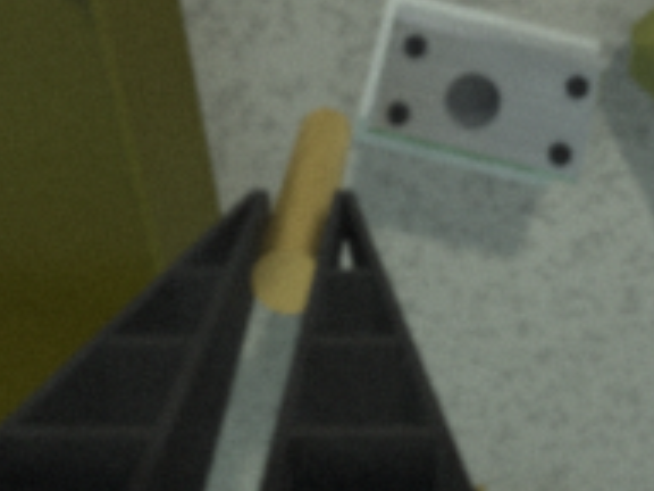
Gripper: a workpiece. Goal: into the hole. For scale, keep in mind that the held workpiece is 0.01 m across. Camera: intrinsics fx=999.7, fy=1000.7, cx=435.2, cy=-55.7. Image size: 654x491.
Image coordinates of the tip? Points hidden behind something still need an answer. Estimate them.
(325, 132)

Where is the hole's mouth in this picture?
(472, 101)

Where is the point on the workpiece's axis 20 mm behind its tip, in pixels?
(312, 182)

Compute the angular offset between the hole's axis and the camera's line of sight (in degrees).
11.1

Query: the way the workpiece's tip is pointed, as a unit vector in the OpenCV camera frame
[0.00, -0.24, 0.97]

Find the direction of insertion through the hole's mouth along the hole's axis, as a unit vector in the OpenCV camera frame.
[-0.02, -0.03, 1.00]

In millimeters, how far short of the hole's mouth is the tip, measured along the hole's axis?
Can't tell exactly from nearly end-on: roughly 1 to 23 mm. A side view would help.

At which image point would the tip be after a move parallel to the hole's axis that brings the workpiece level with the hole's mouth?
(331, 119)

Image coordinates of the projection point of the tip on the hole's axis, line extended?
(476, 113)

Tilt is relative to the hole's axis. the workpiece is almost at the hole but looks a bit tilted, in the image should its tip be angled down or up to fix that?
its tip should be angled down.

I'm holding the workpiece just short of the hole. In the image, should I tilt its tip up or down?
Down

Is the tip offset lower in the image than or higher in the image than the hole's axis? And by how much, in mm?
3 mm lower

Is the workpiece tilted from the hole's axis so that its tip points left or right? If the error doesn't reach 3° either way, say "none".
none

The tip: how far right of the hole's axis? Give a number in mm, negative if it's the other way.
-28

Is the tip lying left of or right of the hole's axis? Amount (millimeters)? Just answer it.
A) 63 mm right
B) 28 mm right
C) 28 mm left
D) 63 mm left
C

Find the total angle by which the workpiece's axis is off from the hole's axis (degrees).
12.1

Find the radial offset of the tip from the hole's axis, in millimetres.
29
